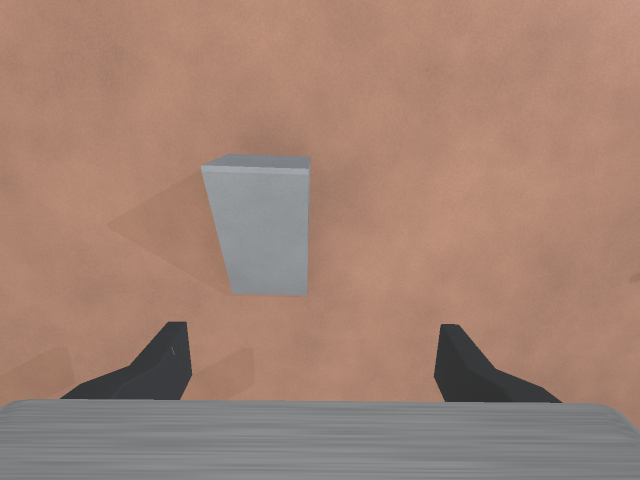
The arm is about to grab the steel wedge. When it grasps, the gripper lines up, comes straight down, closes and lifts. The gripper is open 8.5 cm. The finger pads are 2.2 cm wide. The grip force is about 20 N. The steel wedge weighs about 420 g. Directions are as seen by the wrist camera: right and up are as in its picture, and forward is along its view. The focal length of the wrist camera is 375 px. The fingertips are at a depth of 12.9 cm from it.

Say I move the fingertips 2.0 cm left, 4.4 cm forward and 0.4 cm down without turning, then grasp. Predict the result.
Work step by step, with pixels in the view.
Open fingertips: [178, 329] and [362, 331]
Their height above the table: 1.7 cm
Way in: clear.
Between the pads: nothing. They close 1.4 cm short of it.
Answer: The fingers miss it, and close on air.

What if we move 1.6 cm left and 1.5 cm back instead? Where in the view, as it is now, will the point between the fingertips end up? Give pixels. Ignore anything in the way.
[261, 365]

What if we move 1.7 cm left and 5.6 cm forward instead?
[281, 316]

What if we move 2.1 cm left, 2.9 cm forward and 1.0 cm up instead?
[264, 305]

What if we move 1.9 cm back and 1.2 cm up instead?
[312, 327]

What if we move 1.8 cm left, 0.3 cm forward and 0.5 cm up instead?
[262, 332]

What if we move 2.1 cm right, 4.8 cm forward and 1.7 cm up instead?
[359, 283]

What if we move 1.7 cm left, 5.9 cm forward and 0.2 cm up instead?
[281, 311]
